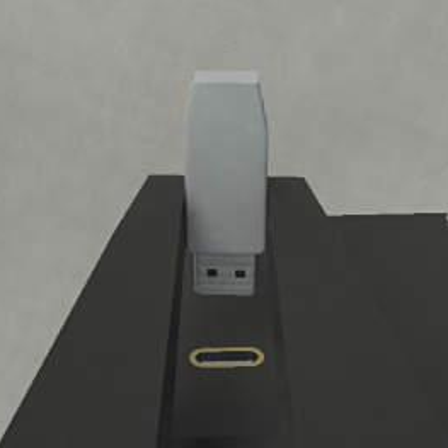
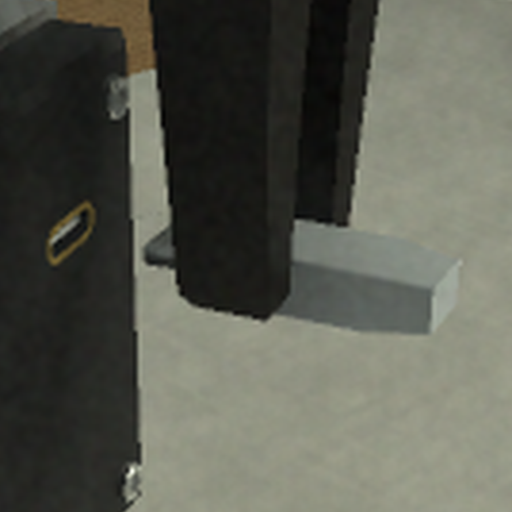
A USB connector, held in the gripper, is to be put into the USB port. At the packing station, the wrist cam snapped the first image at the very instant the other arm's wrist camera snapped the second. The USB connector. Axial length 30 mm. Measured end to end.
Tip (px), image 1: [225, 291]
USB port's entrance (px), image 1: [226, 357]
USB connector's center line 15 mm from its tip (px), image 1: [225, 184]
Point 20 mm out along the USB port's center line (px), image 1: [225, 219]
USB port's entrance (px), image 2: [70, 232]
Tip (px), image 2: [160, 241]
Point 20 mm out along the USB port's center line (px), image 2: [250, 266]
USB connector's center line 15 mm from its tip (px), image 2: [299, 268]
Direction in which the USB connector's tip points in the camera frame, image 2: [-0.90, -0.19, 0.40]
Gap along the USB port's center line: 1.0 cm
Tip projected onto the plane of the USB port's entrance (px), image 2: [70, 225]
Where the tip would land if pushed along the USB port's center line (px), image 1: [226, 361]
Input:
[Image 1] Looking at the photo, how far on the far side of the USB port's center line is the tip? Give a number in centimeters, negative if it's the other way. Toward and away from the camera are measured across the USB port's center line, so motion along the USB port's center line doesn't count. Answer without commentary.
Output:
-0.1
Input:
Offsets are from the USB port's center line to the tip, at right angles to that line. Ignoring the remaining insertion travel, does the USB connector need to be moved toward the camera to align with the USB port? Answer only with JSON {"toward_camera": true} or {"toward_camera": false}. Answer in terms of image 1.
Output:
{"toward_camera": false}
